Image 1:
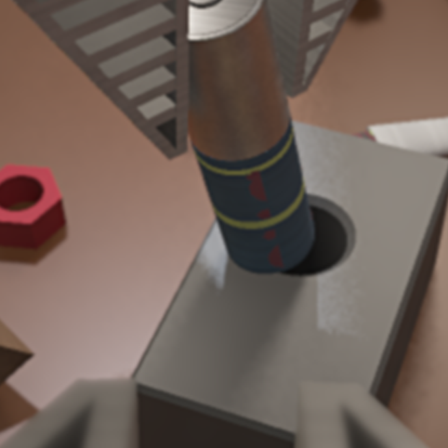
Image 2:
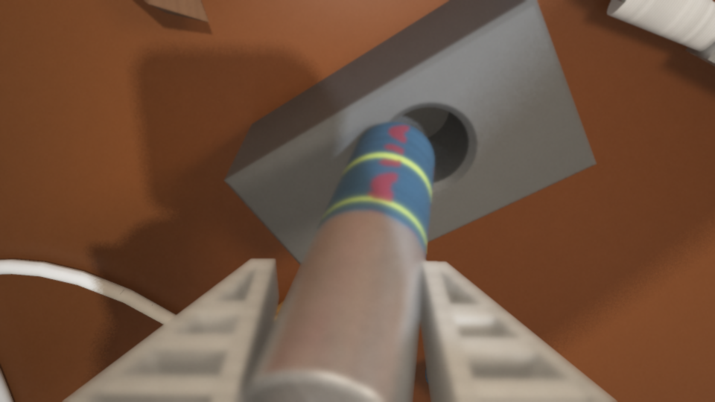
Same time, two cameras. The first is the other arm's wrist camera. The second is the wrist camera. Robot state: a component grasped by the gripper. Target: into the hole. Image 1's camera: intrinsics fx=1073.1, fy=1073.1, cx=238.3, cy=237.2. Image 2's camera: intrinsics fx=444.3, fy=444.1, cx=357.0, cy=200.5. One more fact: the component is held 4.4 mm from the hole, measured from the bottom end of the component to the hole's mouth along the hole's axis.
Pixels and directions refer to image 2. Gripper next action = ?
Swing the component's rear end 10° to the right and 4° further from the camera, pivoting on its leading end. Shift the component 7.7 mm to the right and 2.2 mm further from the camera. Then push it straight in.
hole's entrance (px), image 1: (299, 233)
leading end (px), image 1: (269, 237)
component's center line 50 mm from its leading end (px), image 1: (223, 64)
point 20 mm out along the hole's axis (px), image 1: (302, 165)
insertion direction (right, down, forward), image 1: [0.01, 0.66, 0.75]
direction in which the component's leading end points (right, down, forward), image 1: [0.17, 0.57, 0.80]
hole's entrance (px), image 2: (426, 150)
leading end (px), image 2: (394, 159)
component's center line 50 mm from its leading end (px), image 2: (349, 324)
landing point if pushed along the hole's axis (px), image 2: (392, 150)
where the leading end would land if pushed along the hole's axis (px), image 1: (269, 251)
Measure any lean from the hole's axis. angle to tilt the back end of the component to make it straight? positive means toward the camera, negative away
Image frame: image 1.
-6°
